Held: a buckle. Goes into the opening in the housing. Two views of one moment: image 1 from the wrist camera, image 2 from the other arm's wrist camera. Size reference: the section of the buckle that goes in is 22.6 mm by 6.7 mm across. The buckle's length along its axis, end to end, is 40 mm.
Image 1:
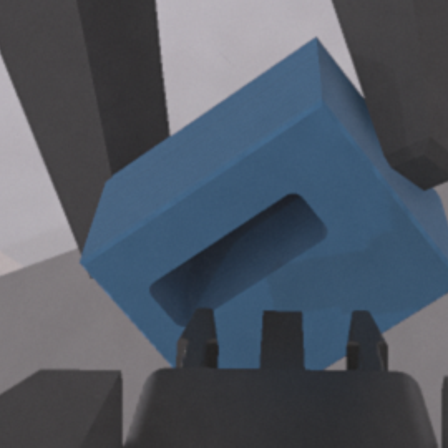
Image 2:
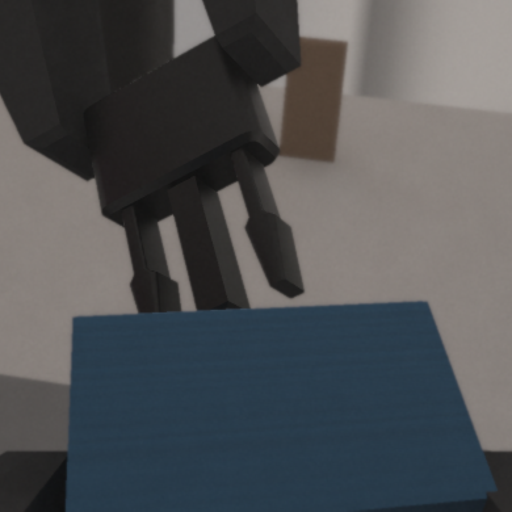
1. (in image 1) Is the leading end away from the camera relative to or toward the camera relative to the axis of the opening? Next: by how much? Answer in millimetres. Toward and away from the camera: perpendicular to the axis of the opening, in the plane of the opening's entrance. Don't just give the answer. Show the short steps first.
Image 1: leading end at [282, 338], opening at [237, 261]
Image 2: leading end at [226, 317], opening at [265, 366]
Let g be the gap along the axis, d the offset away from image 1's camera, and s the offset to the right in image 1
s ≈ 5.7 mm
In image 1 it looks 8.1 mm out along the axis: 0.54 g + 0.84 d - 0.03 s = 8.1
In image 2 it looks 6.8 mm out along the axis: 0.84 g - 0.49 d - 0.23 s = 6.8
Solving: g = 11.2 mm, d = 2.6 mm
Answer: away, 2.6 mm

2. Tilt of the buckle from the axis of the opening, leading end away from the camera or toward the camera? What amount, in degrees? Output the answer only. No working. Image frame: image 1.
away, 16 degrees

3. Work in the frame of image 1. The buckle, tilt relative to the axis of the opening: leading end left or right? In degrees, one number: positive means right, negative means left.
1

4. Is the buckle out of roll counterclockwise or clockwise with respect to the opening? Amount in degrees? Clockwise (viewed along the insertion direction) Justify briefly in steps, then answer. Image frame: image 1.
Across its leading end, its midline runs from [194, 337] to [370, 339]
Matched to the opening, that would run from [211, 390] to [353, 286]
So it's rolled about 37° clockwise
Answer: clockwise, 37 degrees
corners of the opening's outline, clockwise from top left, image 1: [144, 288], [295, 188], [332, 234], [181, 331]
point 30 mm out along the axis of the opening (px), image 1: [225, 433]
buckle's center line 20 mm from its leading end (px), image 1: [281, 415]
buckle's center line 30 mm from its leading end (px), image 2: [177, 132]
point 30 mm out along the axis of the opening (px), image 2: [234, 183]
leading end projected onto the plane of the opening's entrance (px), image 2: [237, 396]
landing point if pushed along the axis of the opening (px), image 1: [282, 282]
